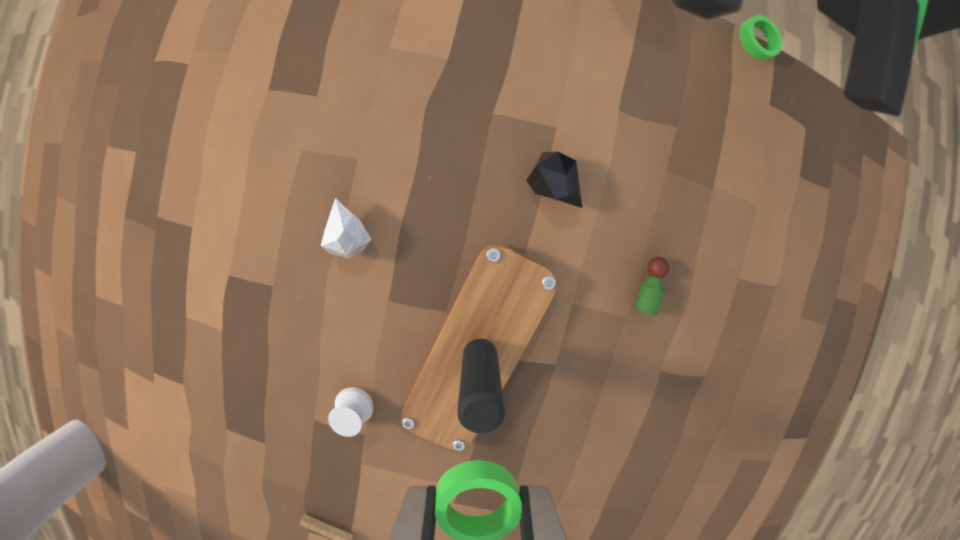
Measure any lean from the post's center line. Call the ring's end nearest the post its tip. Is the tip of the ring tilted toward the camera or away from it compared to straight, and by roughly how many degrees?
Away from the camera, 4°

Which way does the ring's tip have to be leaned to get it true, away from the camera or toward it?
Toward

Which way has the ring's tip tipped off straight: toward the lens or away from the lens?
Away from the lens, by 4°.

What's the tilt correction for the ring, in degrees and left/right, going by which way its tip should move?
3° right

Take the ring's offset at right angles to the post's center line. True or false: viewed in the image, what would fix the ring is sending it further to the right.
True

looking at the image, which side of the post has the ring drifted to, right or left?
left

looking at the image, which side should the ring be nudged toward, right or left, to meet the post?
right

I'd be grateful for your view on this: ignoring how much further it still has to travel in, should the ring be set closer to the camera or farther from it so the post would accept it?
closer

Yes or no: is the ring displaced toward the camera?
No
